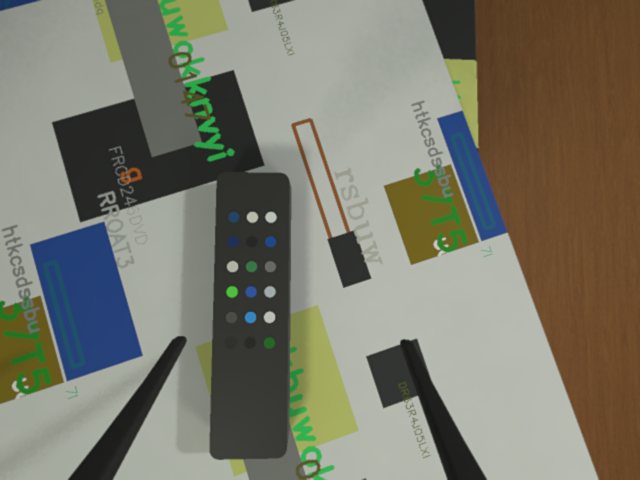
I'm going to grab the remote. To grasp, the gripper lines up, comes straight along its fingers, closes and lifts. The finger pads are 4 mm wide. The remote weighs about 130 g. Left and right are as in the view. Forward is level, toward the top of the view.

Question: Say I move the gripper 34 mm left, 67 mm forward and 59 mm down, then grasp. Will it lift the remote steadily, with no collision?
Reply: No.

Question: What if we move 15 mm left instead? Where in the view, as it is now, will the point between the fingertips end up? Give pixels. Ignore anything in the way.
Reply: (255, 341)

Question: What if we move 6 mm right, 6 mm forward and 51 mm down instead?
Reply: (311, 303)

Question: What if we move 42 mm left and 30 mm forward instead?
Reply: (189, 265)

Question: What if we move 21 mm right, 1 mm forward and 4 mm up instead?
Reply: (349, 341)
